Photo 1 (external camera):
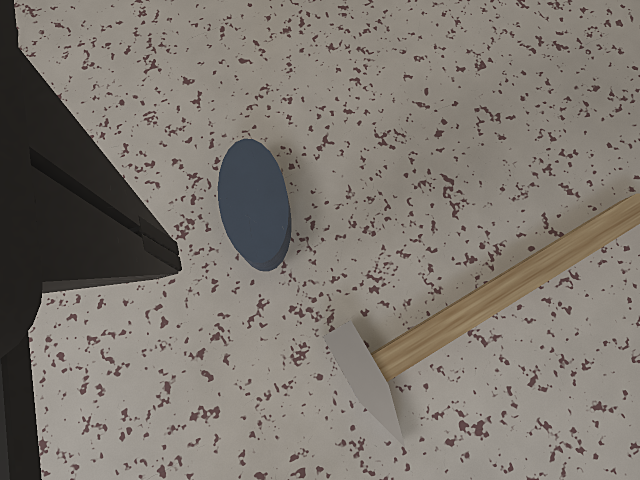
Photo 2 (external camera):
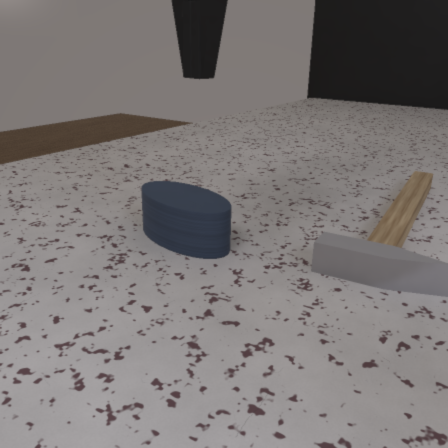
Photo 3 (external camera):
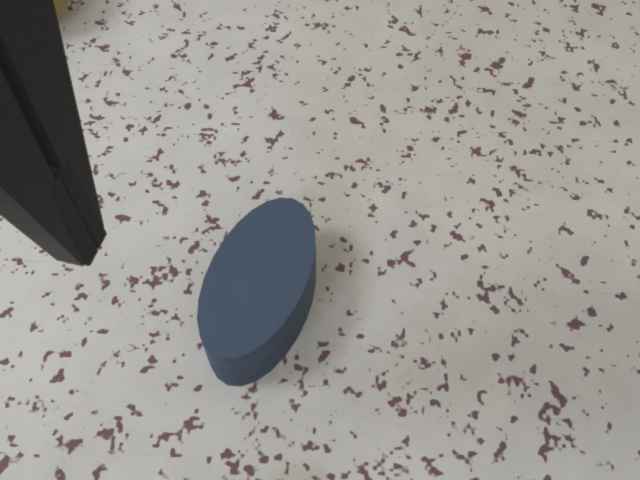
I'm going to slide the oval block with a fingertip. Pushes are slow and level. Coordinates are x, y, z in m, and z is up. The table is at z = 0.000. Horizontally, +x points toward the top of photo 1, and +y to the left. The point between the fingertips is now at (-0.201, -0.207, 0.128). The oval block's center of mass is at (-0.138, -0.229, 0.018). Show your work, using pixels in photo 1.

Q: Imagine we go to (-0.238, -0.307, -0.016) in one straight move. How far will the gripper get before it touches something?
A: Path of the gripper's tip: (166, 259) to (358, 342)
Height above the table: 0.128 m to -0.016 m
After 0.132 m, a finger hits the hammer at (335, 335).
Answer: About 0.132 m
